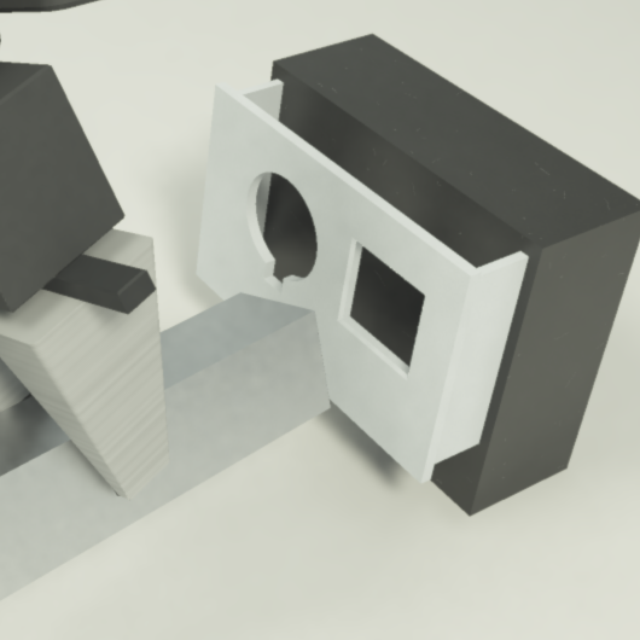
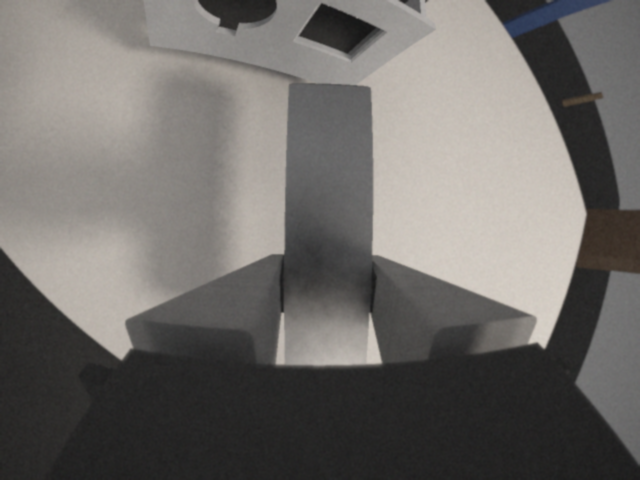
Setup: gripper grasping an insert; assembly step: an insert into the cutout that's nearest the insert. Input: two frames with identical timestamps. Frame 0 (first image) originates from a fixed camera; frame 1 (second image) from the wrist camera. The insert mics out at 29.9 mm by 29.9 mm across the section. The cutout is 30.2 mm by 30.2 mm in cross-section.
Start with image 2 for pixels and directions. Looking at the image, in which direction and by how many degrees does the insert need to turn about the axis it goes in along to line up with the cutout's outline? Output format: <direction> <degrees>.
clockwise 22
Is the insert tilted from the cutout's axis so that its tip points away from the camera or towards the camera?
Towards
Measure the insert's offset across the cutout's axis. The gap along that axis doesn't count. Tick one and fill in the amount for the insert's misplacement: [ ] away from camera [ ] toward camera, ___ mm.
Away from camera, 1.0 mm
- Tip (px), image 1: (287, 347)
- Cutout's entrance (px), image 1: (379, 308)
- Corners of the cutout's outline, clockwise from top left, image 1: (353, 241), (422, 296), (405, 376), (340, 319)
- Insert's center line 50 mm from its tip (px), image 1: (156, 417)
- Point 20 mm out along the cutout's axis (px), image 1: (327, 328)
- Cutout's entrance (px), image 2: (337, 35)
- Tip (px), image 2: (327, 98)
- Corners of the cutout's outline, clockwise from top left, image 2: (321, 4), (384, 32), (350, 61), (295, 41)
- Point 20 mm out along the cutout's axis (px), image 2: (332, 69)
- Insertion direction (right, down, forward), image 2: [0.14, -0.99, 0.00]
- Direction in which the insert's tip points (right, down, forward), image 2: [0.02, -1.00, -0.05]
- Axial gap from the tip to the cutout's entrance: 34.5 mm
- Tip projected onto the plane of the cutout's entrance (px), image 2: (336, 36)
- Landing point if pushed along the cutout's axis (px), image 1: (379, 311)
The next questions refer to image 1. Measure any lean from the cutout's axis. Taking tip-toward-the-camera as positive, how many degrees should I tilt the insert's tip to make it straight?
5 degrees
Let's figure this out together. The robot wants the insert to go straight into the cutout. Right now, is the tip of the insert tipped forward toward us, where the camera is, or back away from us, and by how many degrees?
Back away from us, 5 degrees.
